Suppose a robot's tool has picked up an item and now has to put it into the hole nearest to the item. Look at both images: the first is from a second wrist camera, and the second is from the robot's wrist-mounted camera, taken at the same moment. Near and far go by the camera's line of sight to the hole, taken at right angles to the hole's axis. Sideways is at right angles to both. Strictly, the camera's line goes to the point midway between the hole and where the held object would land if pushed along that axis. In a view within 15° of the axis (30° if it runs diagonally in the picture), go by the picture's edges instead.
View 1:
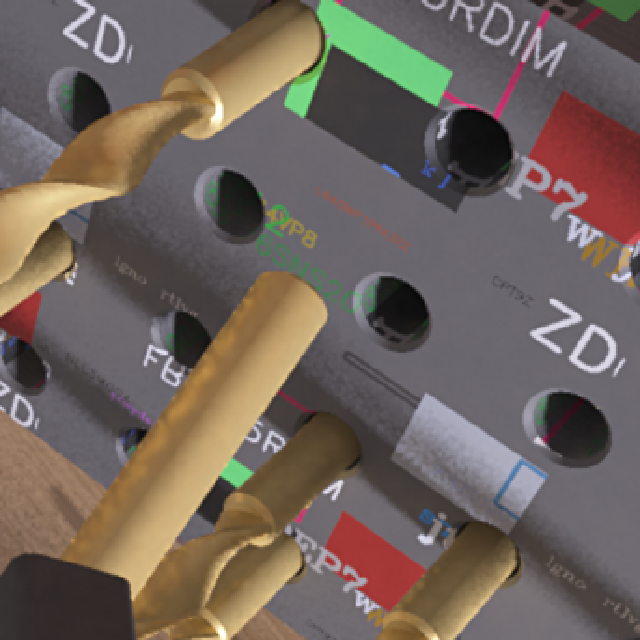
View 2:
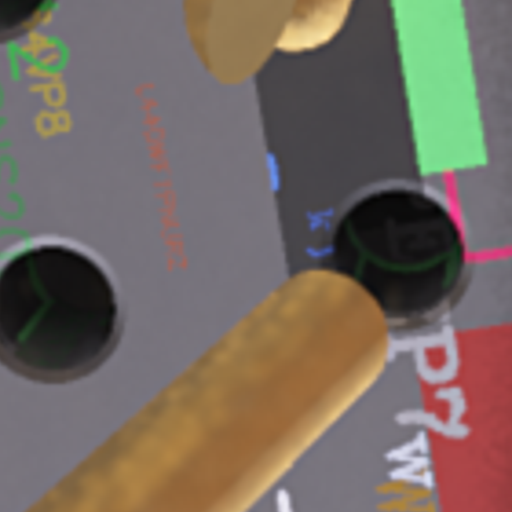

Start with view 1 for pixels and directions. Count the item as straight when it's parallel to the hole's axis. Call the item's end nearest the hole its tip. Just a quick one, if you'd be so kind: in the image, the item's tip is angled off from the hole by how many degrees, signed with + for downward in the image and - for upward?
-13°
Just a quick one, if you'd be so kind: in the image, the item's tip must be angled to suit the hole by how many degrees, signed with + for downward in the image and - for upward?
+13°
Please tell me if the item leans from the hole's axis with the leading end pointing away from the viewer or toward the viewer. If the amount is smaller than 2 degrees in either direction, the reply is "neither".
Toward
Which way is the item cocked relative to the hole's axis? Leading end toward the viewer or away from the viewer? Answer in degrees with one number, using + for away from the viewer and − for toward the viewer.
-16
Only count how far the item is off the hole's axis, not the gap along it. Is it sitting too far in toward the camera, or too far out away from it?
Too far out away from it
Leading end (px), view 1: (295,293)
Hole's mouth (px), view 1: (469,151)
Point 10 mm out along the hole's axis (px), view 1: (416,196)
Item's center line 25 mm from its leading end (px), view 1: (139,516)
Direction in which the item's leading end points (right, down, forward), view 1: [0.57, -0.78, 0.27]
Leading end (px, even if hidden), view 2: (330,328)
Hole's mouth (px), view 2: (396,256)
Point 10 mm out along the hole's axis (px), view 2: (390,286)
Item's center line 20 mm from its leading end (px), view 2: (175,476)
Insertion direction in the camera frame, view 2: [0.19, -0.21, 0.96]
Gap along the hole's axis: 27 mm
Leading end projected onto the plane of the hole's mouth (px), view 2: (355,242)
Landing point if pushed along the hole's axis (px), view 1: (449,163)
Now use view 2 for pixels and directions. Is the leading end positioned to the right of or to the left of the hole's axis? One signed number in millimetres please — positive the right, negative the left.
-3
